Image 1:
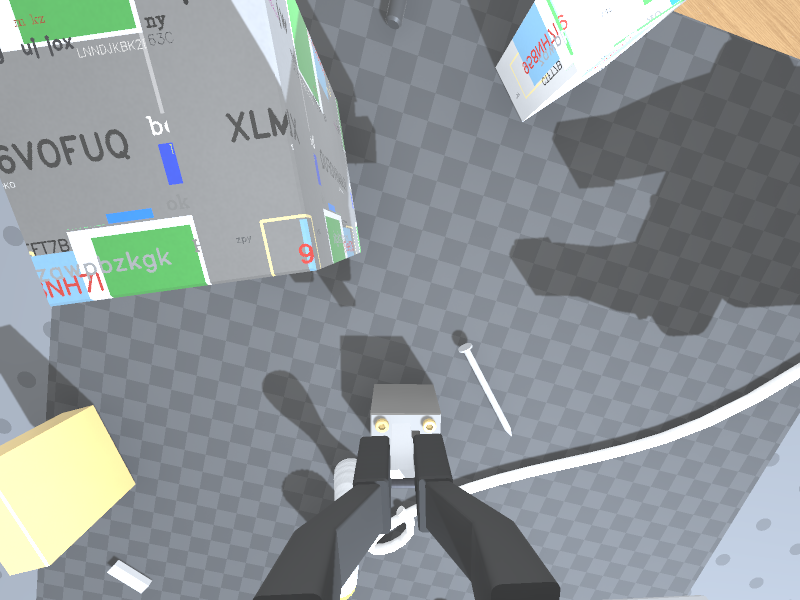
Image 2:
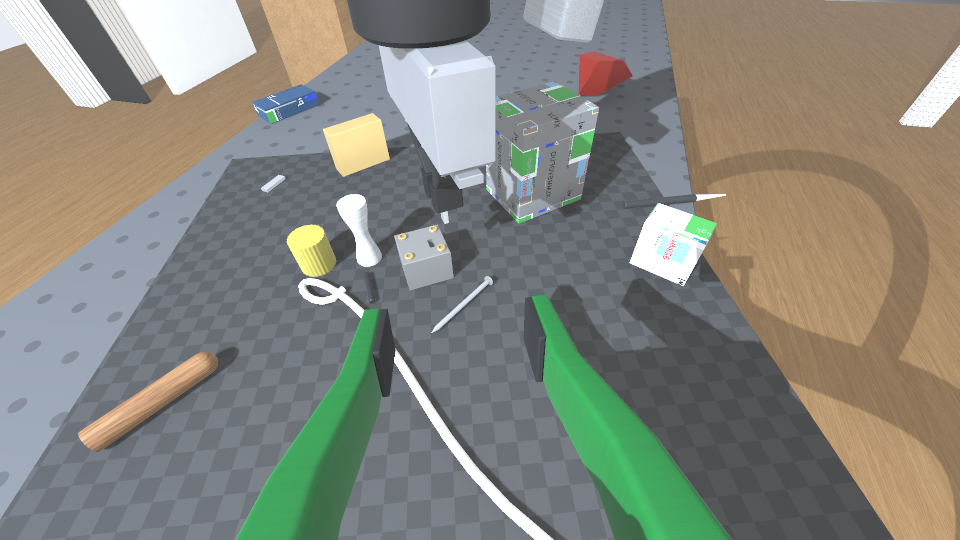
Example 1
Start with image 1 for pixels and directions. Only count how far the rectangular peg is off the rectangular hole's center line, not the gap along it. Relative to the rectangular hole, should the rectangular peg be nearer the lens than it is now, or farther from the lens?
Farther

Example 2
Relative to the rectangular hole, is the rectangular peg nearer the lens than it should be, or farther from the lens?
Nearer

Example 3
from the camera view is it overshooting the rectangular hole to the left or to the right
to the left

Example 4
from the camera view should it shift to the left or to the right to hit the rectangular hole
to the right

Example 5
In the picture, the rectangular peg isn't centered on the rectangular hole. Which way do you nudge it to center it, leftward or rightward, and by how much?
Rightward, 4.1 mm
